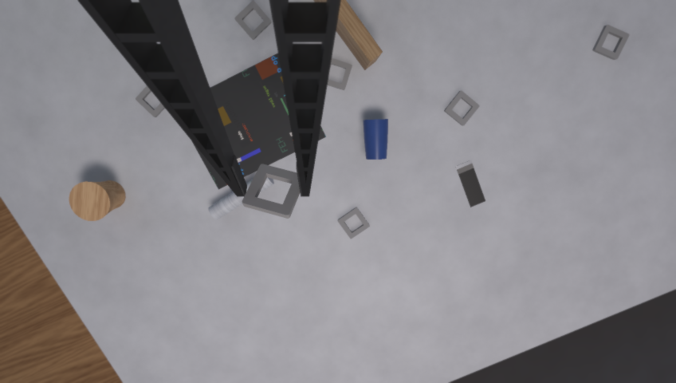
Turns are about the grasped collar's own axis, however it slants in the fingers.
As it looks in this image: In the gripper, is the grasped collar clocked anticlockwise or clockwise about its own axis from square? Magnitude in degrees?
17 degrees clockwise
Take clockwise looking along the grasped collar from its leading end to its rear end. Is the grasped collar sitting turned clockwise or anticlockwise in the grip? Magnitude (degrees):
17 degrees anticlockwise
